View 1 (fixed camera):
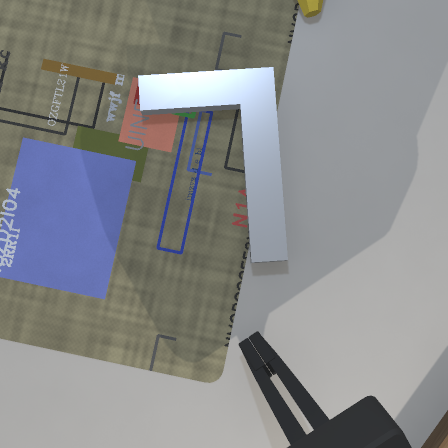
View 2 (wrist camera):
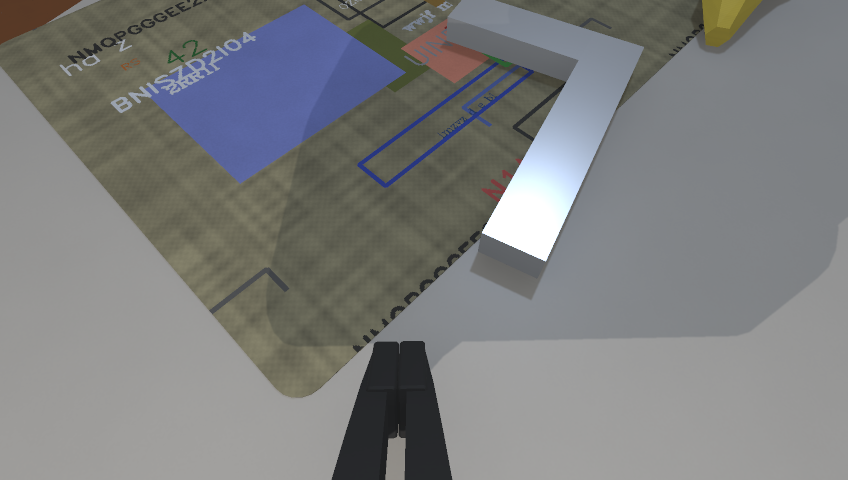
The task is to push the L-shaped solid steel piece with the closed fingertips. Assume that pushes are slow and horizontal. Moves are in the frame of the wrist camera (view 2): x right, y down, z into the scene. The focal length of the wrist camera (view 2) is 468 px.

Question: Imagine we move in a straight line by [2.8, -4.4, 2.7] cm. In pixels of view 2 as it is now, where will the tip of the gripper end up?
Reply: [488, 207]

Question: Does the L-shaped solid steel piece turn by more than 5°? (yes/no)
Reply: no

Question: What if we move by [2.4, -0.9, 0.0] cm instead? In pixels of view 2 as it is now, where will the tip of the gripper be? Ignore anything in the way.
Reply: [486, 330]
